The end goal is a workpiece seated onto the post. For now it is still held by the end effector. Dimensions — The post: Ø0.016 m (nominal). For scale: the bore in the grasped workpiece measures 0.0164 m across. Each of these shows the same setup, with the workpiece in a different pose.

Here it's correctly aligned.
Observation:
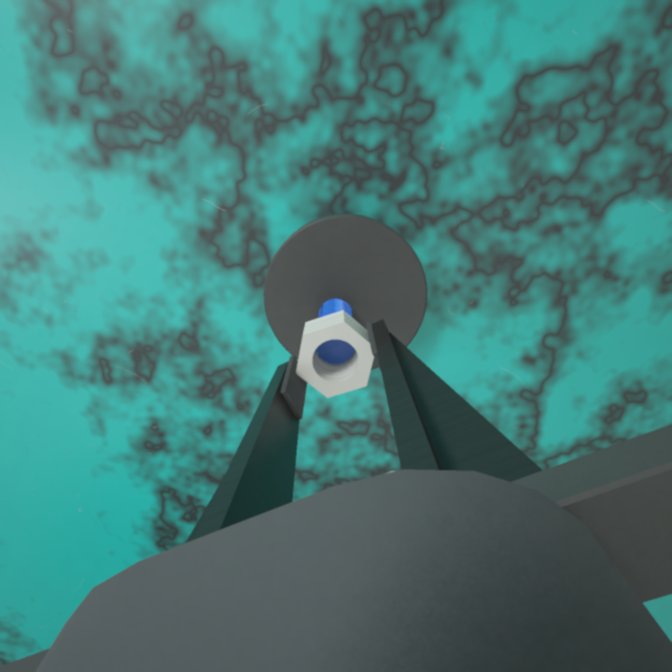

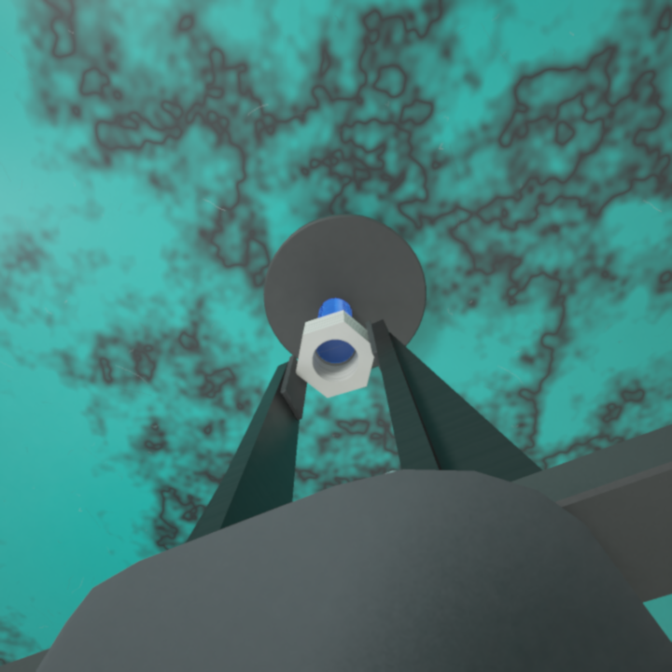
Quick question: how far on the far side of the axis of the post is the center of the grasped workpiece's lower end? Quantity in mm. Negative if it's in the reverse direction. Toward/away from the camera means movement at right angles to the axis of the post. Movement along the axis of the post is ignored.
0
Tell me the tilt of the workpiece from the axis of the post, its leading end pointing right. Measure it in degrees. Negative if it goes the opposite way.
0
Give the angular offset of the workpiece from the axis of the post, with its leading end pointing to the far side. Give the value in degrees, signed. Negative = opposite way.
0
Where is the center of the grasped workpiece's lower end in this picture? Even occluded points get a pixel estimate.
(335, 346)
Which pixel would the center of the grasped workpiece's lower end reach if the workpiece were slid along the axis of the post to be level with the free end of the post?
(335, 345)

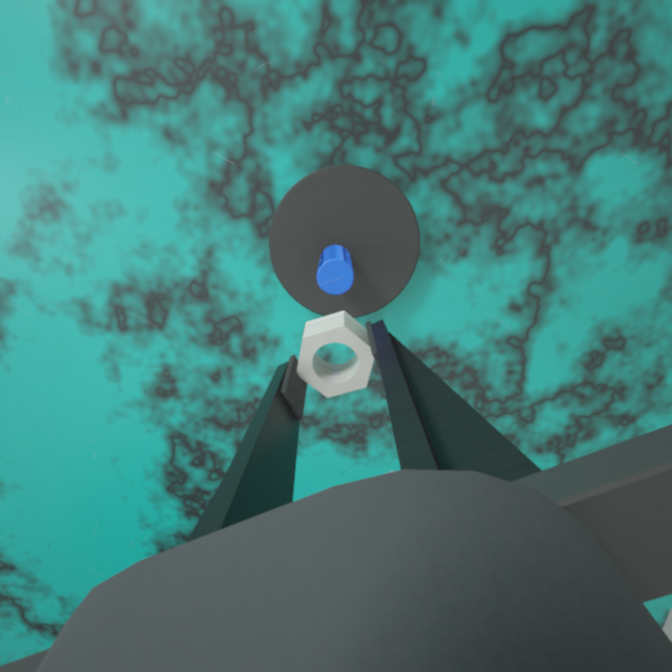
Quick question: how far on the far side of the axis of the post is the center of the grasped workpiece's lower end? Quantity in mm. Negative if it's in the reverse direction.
21
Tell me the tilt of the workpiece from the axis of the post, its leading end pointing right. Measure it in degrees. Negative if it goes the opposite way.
1
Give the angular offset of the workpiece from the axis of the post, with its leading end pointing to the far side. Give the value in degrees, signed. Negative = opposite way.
-5
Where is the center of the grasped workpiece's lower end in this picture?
(336, 345)
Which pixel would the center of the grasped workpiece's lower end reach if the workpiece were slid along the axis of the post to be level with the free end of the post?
(336, 324)

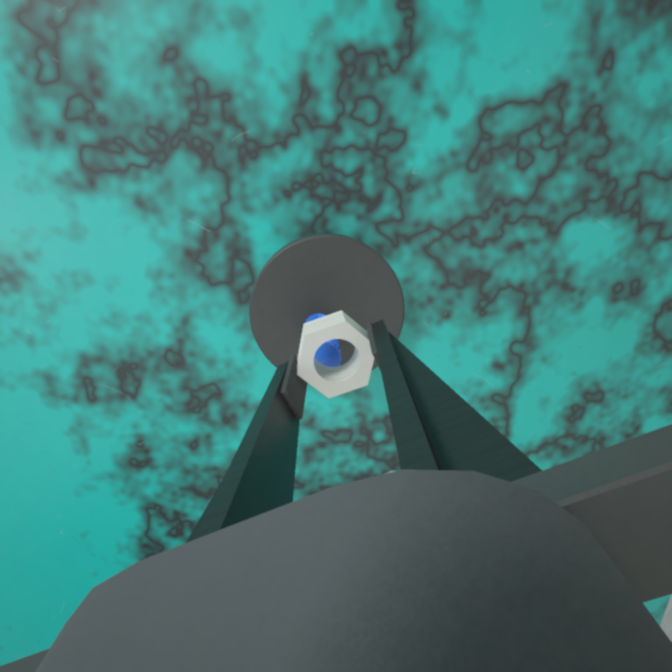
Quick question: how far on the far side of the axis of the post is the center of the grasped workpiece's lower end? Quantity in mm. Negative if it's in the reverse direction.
-8
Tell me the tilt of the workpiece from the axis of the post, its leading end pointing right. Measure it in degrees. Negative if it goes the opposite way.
-1
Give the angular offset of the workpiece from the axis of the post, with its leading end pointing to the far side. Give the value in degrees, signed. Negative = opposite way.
0
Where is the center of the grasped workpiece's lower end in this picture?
(333, 347)
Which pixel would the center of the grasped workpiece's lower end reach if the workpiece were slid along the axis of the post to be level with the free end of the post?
(332, 340)

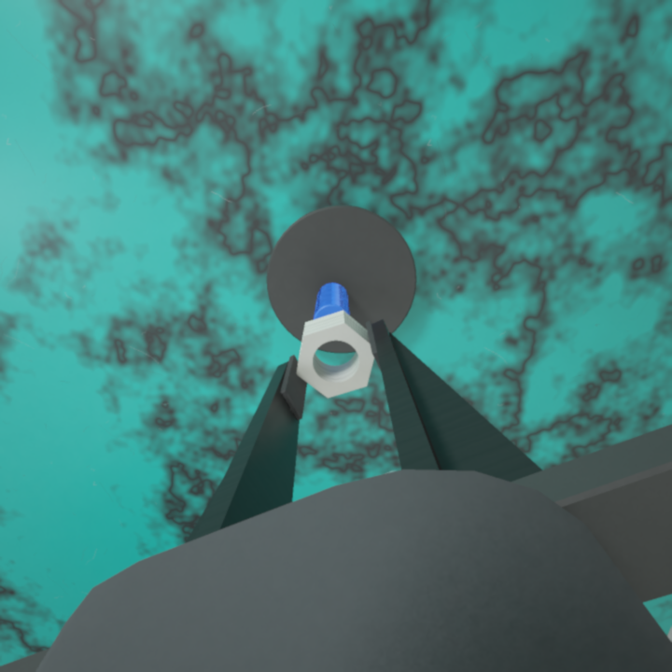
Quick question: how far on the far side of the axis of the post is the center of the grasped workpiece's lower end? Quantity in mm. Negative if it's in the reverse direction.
3
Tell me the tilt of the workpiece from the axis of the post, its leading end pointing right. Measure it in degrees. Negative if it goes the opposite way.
-1
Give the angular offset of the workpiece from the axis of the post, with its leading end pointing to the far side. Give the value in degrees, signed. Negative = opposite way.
-2
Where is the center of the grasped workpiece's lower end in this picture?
(335, 346)
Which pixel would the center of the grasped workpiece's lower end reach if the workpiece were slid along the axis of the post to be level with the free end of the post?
(335, 328)

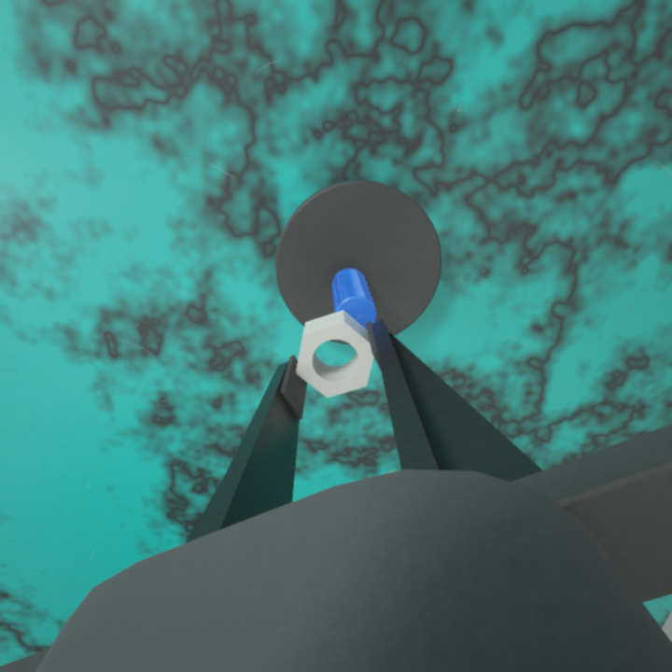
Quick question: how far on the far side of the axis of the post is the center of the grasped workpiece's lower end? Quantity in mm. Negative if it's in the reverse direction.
10
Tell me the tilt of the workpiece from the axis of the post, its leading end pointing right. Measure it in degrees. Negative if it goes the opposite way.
2
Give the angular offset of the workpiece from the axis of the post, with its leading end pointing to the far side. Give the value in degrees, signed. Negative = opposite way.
4
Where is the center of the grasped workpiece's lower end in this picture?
(335, 346)
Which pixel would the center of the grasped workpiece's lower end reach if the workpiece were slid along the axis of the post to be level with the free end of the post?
(335, 343)

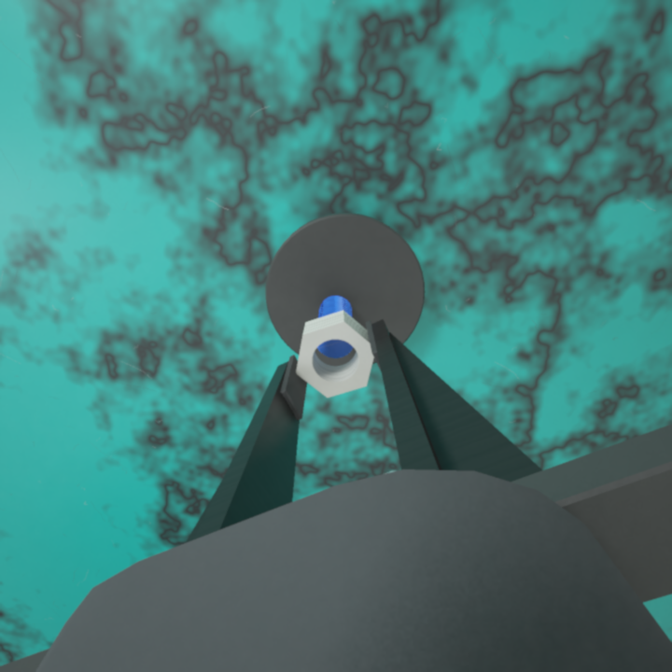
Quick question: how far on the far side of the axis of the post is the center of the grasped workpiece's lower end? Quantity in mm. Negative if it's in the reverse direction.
0
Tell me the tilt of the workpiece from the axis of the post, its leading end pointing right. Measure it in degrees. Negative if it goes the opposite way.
0
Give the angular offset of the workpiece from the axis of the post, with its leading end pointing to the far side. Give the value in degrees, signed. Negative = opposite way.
0
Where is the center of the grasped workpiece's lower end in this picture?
(335, 346)
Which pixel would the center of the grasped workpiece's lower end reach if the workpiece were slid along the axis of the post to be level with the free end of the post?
(335, 340)

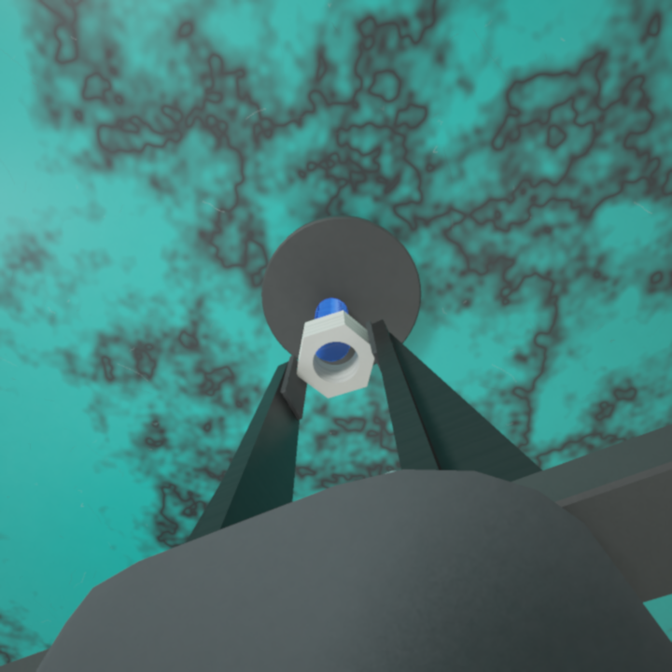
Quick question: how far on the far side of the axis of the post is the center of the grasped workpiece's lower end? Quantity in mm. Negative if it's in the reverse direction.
-1
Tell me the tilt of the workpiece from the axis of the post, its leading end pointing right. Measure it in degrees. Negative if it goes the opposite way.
-1
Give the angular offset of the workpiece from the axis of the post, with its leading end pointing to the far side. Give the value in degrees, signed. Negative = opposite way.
-4
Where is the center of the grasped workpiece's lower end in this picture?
(335, 346)
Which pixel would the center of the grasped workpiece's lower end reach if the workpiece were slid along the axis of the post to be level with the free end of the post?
(335, 341)
